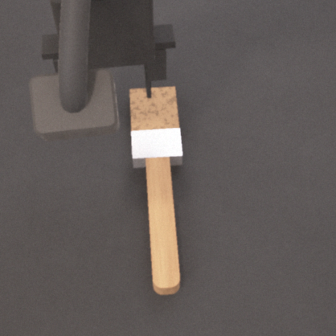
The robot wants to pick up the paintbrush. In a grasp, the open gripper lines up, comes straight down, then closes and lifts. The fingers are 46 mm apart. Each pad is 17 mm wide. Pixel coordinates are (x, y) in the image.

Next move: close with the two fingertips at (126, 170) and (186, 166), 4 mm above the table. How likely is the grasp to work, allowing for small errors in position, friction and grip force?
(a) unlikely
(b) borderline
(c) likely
c
